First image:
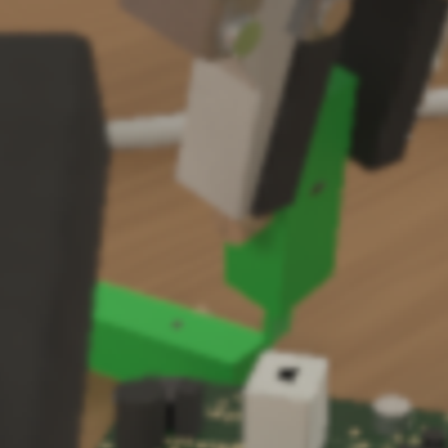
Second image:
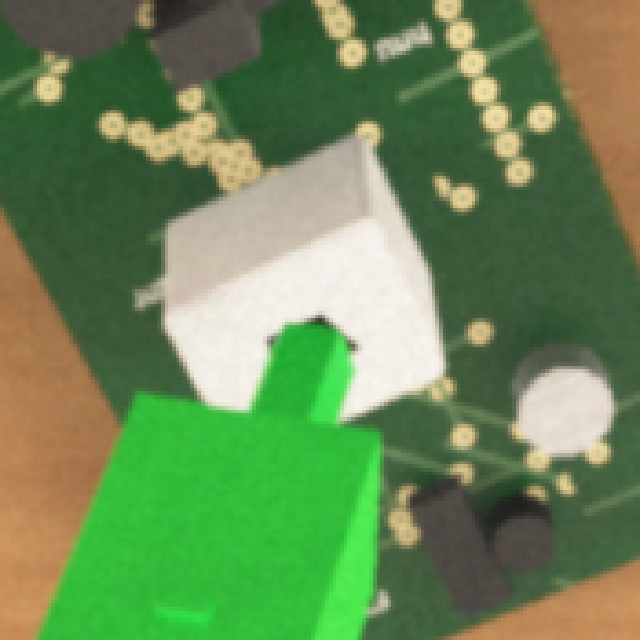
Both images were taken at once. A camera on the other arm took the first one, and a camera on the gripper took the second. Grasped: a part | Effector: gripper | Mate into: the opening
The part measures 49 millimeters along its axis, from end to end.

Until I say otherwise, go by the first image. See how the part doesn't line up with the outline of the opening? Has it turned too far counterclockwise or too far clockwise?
clockwise

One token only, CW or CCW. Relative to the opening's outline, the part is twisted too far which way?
CW

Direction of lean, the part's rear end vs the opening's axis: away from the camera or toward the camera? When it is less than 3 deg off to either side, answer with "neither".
toward

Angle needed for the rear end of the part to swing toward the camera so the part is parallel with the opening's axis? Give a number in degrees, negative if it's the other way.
-21

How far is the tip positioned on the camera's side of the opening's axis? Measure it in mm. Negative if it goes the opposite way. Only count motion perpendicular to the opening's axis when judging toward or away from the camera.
-2

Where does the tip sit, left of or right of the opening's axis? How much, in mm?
left, 2 mm

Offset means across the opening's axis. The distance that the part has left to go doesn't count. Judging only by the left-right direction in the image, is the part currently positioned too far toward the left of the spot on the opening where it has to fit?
Yes

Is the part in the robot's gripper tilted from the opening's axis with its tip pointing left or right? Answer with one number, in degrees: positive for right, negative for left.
-2

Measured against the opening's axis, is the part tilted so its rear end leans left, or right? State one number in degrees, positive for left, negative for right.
-2

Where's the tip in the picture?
(274, 335)

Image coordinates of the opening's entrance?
(287, 374)

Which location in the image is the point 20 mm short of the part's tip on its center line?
(282, 239)

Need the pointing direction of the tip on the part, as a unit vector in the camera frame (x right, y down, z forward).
[-0.10, 0.74, 0.66]

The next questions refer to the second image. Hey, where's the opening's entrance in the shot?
(304, 347)

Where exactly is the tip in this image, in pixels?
(312, 342)

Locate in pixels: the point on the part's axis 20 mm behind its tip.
(217, 606)

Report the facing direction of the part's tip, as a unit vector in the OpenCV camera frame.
[0.25, -0.76, 0.59]

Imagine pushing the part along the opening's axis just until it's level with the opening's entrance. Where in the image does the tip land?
(309, 300)

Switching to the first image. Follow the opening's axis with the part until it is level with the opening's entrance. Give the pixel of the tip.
(273, 367)
